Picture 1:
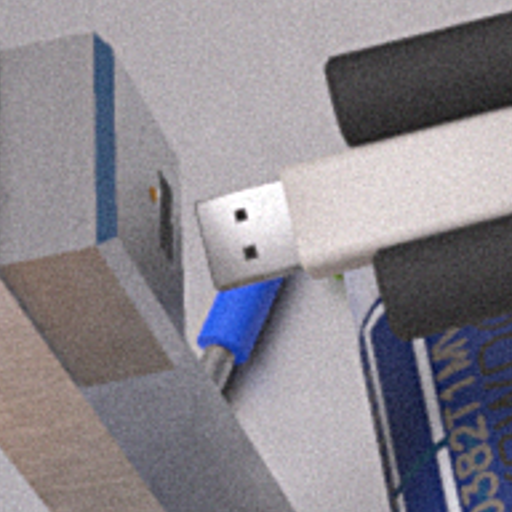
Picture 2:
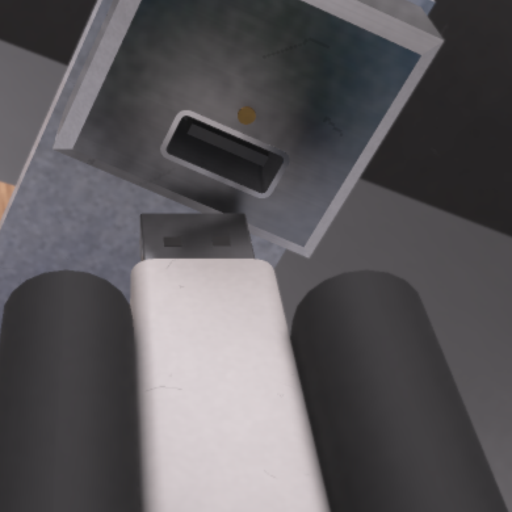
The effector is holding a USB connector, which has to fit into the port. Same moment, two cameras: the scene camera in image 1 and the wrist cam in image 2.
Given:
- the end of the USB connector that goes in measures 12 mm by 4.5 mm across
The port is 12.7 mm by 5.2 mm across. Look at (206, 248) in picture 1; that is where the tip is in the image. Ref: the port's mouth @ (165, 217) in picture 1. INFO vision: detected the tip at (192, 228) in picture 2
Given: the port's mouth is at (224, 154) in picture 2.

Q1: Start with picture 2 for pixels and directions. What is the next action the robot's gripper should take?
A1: Tilt the USB connector's tail end 4° left and 6° toward the camera, pivoting on its tip. Twist it 23° clockwise, as seen from its tail end. Move the USB connector 3.9 mm right and 8.0 mm toward the camera. Then guide it straight in.
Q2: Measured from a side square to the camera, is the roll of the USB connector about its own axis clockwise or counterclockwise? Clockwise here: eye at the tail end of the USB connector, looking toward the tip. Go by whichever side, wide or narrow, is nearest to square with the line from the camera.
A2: Clockwise
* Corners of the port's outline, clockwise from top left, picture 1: (158, 167), (171, 188), (173, 267), (160, 246)
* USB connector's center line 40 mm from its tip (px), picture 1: (498, 170)
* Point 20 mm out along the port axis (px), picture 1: (314, 186)
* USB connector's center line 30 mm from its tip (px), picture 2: (217, 421)
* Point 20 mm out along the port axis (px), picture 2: (230, 242)
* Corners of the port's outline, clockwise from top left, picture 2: (183, 113), (285, 157), (264, 194), (164, 151)
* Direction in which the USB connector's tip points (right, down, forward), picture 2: [0.00, -0.53, 0.85]
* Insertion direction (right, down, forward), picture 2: [0.08, -0.44, 0.90]
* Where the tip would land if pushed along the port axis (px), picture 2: (192, 217)
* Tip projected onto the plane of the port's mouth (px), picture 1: (187, 252)
